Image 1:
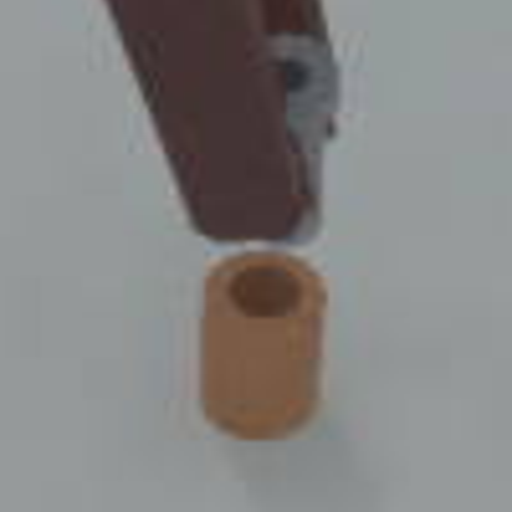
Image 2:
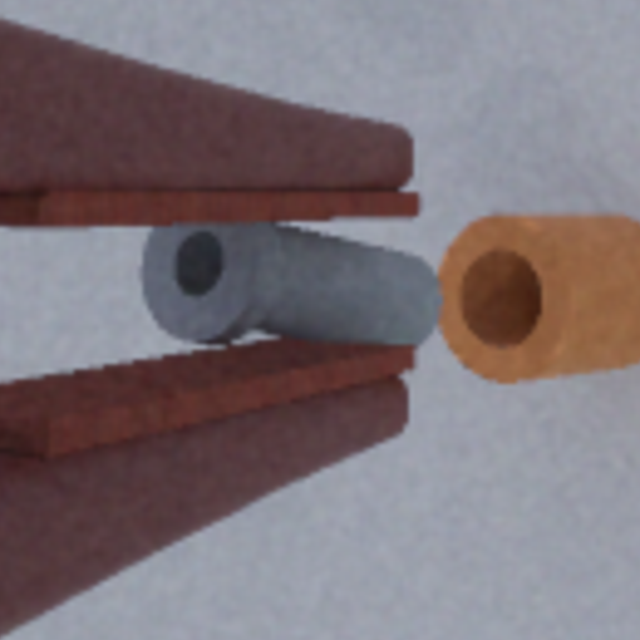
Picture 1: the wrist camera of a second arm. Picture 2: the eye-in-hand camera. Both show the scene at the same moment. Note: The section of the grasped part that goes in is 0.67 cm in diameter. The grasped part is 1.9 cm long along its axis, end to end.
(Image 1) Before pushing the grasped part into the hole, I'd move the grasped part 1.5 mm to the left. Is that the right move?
No. Tilt the grasped part's rear end 9 deg away from the viewer, pivoting on its tip. Then make that move, and guide it straight in.
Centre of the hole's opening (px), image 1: (264, 291)
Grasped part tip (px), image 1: (284, 219)
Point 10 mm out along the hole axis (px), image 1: (268, 212)
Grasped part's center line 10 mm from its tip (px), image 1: (285, 148)
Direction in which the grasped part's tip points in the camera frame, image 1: [0.02, 0.47, 0.88]
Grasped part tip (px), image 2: (400, 303)
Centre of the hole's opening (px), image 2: (500, 298)
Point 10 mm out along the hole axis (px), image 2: (413, 304)
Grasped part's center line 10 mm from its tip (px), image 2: (303, 284)
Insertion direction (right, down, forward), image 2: [0.58, -0.02, 0.81]
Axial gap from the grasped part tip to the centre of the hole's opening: 9.4 mm
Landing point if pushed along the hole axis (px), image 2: (482, 298)
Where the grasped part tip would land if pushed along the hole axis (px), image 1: (280, 293)
